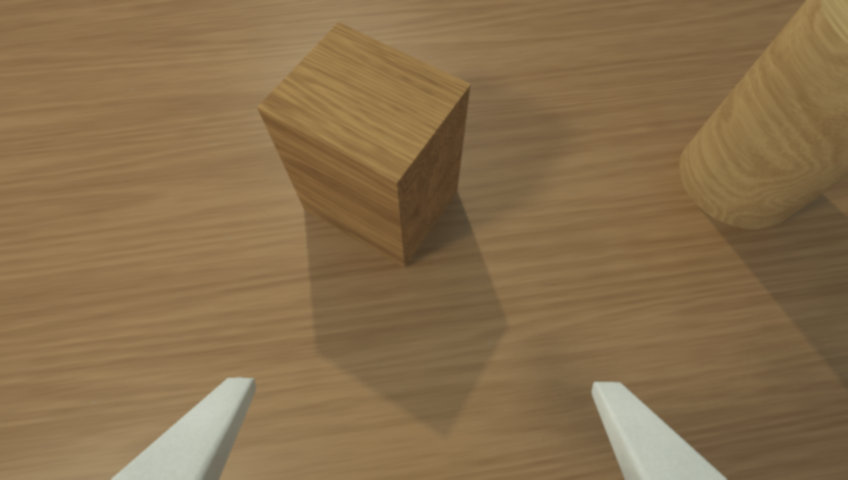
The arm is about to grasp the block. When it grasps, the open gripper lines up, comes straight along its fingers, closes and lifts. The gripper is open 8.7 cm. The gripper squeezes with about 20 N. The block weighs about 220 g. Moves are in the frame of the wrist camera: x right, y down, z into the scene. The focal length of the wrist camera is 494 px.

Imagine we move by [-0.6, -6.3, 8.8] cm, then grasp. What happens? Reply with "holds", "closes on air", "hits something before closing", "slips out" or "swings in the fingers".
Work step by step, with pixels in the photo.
Open fingertips: [310, 180] and [510, 182]
Their height above the table: 7.2 cm
Way in: clear.
The fingers overlap it by 1.7 cm from their tips.
They meet a corner or a slope.
That's too steep for friction to hold.
Answer: slips out
